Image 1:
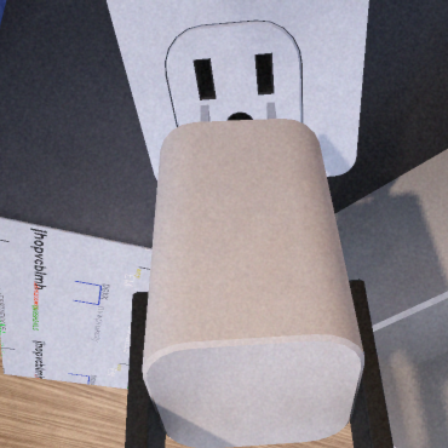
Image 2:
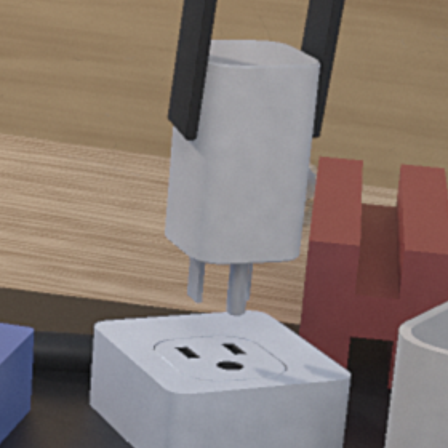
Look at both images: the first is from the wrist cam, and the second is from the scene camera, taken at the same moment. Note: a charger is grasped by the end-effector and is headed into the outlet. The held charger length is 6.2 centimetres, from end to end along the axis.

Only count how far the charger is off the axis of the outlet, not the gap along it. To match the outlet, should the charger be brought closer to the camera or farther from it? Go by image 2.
Farther
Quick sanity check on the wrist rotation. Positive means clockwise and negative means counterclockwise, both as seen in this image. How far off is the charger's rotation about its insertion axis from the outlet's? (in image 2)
3°
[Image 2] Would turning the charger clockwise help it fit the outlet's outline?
No.
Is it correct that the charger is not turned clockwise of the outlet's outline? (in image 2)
No
